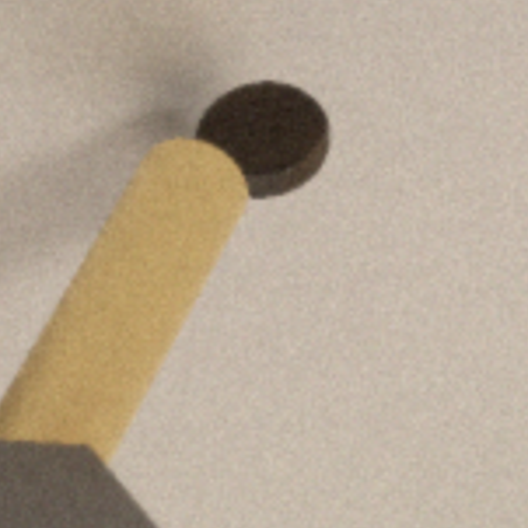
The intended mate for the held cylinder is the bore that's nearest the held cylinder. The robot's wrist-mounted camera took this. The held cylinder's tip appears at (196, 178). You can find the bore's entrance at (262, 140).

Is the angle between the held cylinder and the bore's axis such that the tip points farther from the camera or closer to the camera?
closer

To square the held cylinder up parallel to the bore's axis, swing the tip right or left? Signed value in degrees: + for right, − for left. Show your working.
Tip at (196, 178)
10 mm back along its center line: (114, 325)
If it were straight, that would be at (201, 315)
The difference has a component of 87.8 px left
At about 26.32 px/mm, that's 87.8 / 26.32 = 3.3 mm
Its tail end leans asin(3.3 / 10) = 19° that way, so its tip points right
Answer: -19

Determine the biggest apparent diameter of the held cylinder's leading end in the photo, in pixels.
84 px

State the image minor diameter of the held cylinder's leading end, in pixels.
66 px

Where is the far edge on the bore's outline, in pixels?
(264, 198)

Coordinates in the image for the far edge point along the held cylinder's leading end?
(199, 213)

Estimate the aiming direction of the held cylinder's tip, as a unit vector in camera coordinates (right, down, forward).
[0.43, -0.68, 0.60]

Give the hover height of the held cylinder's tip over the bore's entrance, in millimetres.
3.2 mm

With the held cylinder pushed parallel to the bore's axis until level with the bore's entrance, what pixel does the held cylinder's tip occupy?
(195, 138)
